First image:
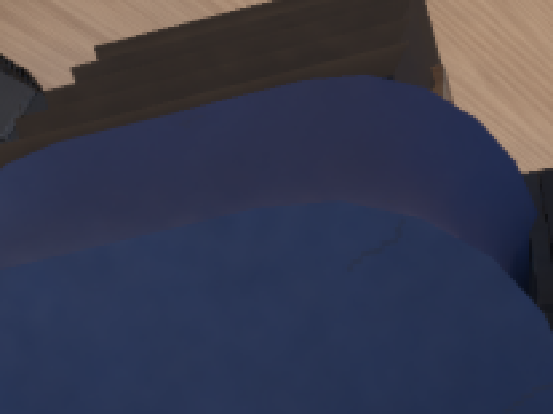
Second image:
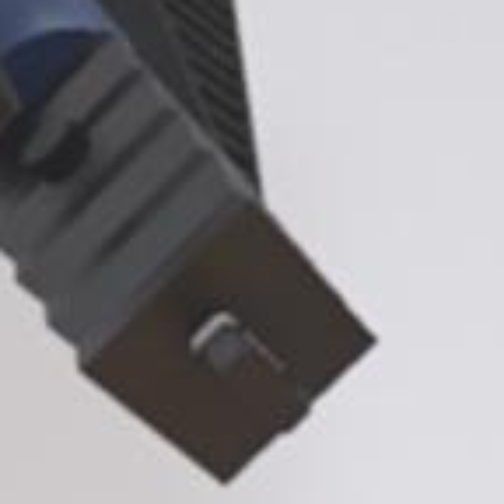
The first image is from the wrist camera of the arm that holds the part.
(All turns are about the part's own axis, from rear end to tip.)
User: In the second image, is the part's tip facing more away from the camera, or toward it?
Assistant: toward
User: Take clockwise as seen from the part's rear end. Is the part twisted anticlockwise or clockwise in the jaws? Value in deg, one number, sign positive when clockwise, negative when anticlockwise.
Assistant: -11
